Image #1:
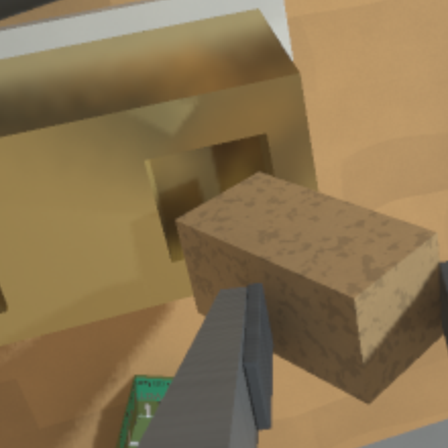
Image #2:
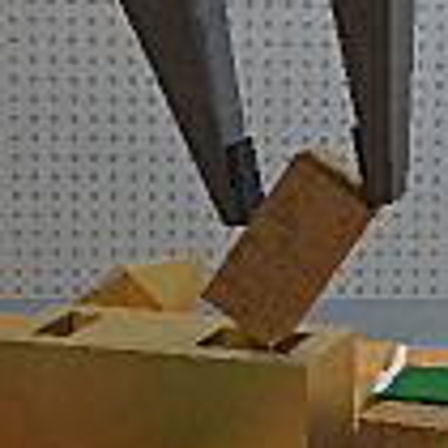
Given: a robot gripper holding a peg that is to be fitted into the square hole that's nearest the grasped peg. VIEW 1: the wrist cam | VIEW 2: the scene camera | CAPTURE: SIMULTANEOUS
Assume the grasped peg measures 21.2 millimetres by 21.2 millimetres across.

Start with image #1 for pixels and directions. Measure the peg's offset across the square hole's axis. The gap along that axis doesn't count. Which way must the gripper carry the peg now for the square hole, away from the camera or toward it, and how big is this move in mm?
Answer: Toward the camera, 5.5 mm.
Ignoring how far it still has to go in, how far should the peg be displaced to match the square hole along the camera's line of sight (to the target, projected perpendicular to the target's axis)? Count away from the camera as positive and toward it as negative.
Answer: -5.5 mm
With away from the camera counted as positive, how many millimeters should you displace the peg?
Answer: -5.5 mm
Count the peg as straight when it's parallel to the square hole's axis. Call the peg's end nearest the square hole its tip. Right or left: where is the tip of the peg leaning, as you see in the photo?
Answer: left
